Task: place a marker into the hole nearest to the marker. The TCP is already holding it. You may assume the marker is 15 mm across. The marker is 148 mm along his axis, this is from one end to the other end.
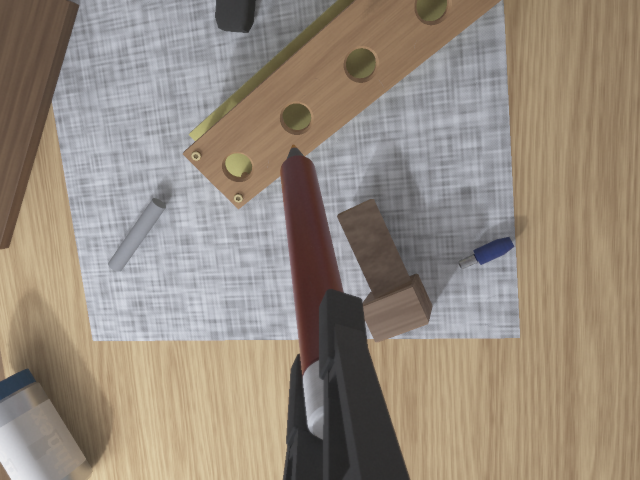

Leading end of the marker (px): (293, 145)
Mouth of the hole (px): (296, 118)
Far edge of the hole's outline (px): (295, 132)
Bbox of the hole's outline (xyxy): [282, 103, 311, 132]
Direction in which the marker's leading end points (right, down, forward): [-0.12, -0.58, 0.80]
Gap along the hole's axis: 42 mm
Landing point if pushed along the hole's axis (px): (296, 118)
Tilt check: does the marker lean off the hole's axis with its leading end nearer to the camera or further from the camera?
Nearer
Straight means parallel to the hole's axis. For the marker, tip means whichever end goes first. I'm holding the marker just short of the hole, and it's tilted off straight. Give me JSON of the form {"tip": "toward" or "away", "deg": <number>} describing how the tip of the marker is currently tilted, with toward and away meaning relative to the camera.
{"tip": "toward", "deg": 4.7}
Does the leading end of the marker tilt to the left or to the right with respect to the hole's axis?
Left
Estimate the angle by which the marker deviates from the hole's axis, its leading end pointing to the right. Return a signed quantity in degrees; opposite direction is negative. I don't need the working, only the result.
-6.9
